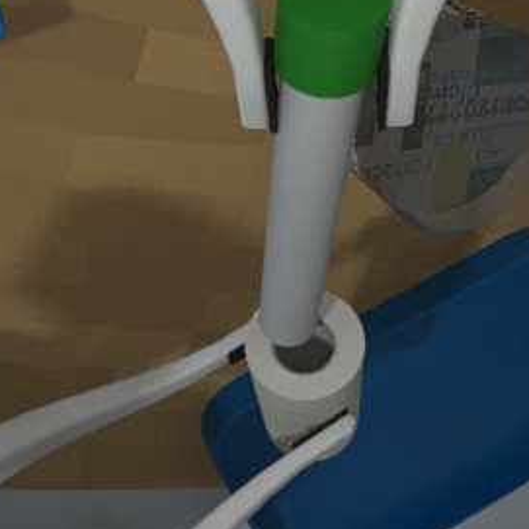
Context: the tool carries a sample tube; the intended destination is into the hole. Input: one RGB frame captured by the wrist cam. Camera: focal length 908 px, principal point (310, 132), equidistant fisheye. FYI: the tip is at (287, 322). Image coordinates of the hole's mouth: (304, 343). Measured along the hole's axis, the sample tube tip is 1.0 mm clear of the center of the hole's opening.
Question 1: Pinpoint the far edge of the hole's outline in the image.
(301, 314)
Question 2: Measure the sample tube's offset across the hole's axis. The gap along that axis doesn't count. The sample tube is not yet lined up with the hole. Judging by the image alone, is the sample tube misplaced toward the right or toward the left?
Toward the left
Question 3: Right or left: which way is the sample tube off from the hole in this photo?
It's off to the left.
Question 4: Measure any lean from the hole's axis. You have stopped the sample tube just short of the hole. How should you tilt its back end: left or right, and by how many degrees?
Left, 7°
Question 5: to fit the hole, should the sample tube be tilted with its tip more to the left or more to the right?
right
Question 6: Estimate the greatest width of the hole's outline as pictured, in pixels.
61 px
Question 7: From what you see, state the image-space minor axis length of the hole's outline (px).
57 px
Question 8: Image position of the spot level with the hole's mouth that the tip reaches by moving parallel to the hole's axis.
(287, 323)
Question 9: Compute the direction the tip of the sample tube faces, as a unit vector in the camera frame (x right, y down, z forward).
[-0.08, 0.61, 0.79]
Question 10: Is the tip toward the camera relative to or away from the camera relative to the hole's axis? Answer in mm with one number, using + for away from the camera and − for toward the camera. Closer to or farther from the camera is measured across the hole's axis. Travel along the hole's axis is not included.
5.5
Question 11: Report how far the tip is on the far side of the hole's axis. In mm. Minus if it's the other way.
5.5
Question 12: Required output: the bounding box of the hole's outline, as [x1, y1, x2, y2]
[274, 314, 335, 371]
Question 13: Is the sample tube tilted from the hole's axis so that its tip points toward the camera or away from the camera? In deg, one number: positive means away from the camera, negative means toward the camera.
-4
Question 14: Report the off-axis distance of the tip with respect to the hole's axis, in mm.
6.5 mm
